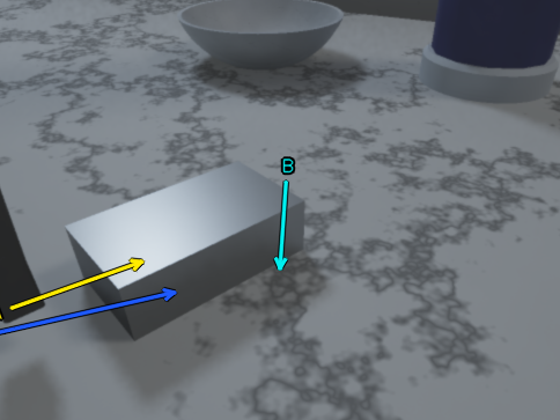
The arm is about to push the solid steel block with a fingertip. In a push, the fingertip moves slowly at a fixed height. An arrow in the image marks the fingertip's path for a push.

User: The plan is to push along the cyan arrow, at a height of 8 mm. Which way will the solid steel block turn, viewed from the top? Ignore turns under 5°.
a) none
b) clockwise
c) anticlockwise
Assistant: b
